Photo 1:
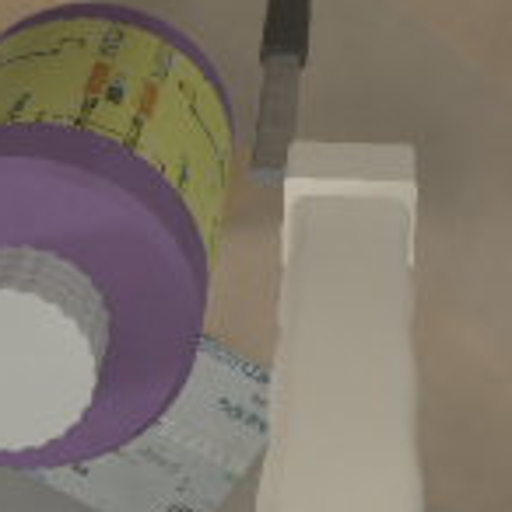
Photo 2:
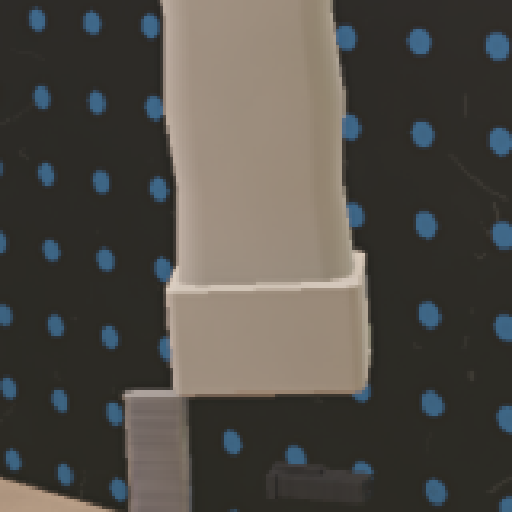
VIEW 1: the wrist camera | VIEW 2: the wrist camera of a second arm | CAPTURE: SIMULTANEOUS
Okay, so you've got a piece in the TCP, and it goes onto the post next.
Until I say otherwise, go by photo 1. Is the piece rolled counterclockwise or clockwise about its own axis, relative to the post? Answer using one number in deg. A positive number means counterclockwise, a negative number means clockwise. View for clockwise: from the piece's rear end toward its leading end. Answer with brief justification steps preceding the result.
Across its leading end, its midline runs from [287, 183] to [412, 188]
Matched to the post, that would run from [287, 182] to [412, 189]
So it's rolled about 1° counterclockwise
So: 1

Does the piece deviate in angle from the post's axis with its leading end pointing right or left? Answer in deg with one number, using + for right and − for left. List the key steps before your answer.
Leading end at [350, 186]
50 mm back along its center line: [341, 478]
If it were straight, that would be at [353, 465]
The difference has a component of 11.7 px left
At about 11.34 px/mm, that's 11.7 / 11.34 = 1.0 mm
Its rear end leans asin(1.0 / 50) = 1° that way, so its leading end points right
So: 1

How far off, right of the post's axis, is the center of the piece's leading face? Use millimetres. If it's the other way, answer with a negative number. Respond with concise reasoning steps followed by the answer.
Leading end at [350, 186], post at [270, 176]
Gap along the axis ≈ 1.7 mm
Pushed straight on, it lands at [350, 179]
Its miss has a component of 79.8 px right
Scale that way ≈ 7.94 px/mm
Offset = 79.8 / 7.94 = 10.1 mm
So: 10.1

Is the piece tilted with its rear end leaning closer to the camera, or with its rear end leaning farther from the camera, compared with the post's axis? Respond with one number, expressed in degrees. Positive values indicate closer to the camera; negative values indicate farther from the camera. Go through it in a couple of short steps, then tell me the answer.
If it were straight, the piece would be seen about 29° from end-on
It's seen about 30° from end-on
Its rear end leans 30 - 29 = 1° farther from the camera, so its leading end points closer to the camera
So: -1
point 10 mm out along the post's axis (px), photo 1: [266, 217]
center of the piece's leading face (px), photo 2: [273, 374]
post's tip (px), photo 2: [154, 394]
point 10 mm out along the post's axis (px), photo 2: [148, 283]
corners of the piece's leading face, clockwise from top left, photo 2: [187, 357], [371, 353], [366, 393], [172, 397]
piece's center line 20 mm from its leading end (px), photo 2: [257, 148]
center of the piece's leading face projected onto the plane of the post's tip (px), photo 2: [274, 394]
